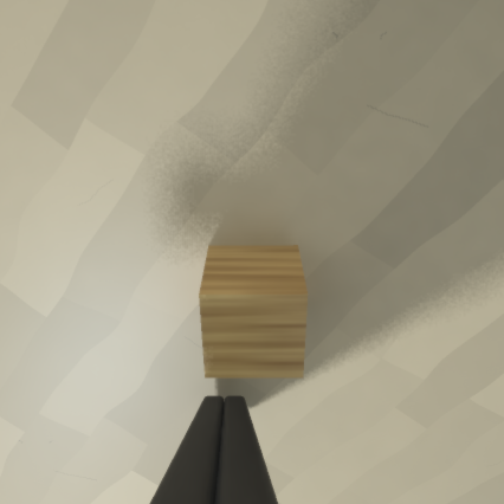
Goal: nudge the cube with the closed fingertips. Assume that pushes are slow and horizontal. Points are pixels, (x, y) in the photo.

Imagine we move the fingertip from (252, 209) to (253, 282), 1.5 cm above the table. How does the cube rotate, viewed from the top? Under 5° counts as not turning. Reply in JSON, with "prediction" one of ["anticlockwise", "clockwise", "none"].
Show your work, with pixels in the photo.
In the photo, it goes mostly down.
The center of mass is at (253, 308). Projected to the push's height, it's at (253, 314).
The push's line passes through the center of mass.
Pushing down, through the center of mass, slides it with almost no turn.
Answer: {"prediction": "none"}
